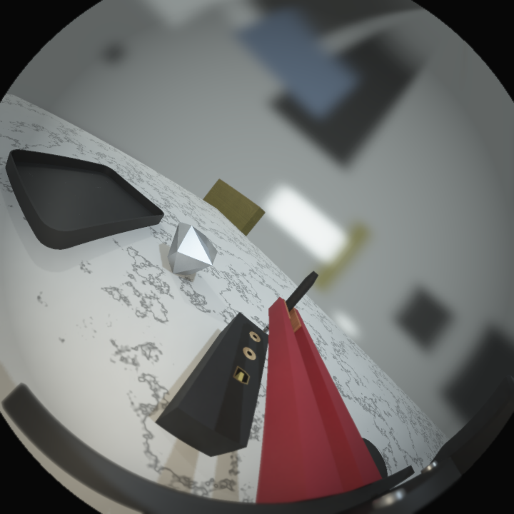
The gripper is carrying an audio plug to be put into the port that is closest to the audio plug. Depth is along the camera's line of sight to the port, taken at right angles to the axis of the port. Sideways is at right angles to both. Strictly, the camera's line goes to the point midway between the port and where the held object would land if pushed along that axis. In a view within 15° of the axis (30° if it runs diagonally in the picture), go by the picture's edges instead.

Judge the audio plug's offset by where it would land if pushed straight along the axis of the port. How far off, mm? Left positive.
-2 mm
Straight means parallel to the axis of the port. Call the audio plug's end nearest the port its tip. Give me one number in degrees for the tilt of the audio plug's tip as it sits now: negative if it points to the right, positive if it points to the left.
-2°
